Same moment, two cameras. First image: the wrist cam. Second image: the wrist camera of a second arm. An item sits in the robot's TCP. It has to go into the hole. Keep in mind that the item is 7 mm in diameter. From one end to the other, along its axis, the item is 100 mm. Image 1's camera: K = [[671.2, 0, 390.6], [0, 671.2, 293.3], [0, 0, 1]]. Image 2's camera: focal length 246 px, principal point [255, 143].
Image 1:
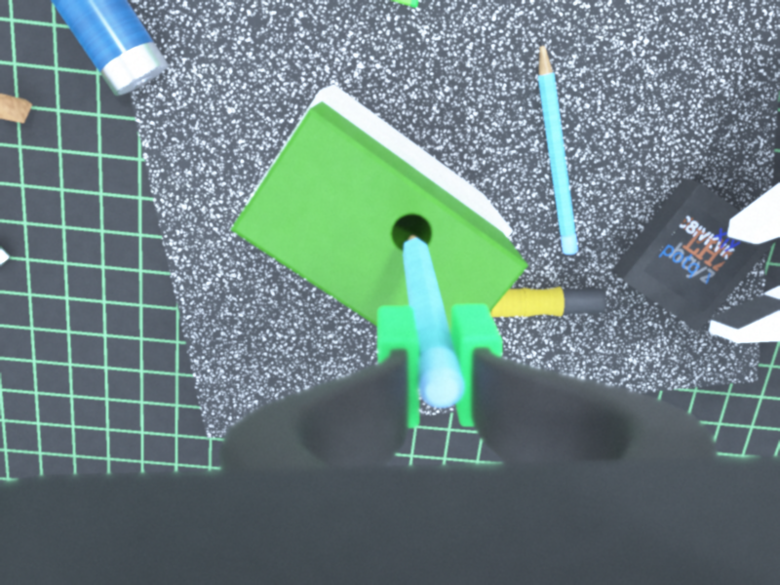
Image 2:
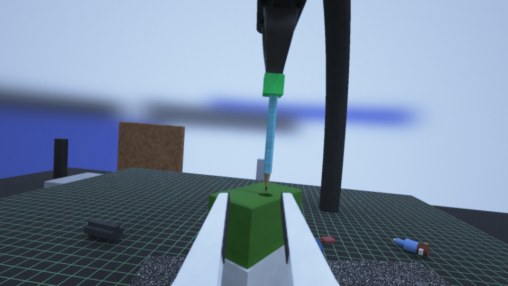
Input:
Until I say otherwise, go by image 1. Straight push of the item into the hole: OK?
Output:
Yes. It's lined up and straight, so guide it straight in.
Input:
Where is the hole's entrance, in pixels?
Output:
[411, 234]
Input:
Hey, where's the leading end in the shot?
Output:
[412, 236]
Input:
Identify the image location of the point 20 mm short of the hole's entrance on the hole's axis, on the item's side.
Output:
[415, 251]
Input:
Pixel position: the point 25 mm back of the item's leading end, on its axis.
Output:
[416, 259]
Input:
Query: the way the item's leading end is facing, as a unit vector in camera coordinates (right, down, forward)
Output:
[-0.02, -0.32, 0.95]
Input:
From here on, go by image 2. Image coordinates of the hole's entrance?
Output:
[265, 194]
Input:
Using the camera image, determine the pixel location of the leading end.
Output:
[265, 191]
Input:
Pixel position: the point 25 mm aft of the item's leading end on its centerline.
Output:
[268, 162]
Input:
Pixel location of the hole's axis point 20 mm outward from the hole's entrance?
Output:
[267, 171]
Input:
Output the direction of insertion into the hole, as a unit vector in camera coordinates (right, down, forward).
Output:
[-0.08, 1.00, 0.06]
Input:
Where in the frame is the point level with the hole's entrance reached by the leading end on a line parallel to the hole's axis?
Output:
[265, 194]
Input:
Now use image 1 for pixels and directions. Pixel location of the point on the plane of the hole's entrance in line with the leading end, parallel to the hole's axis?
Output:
[411, 234]
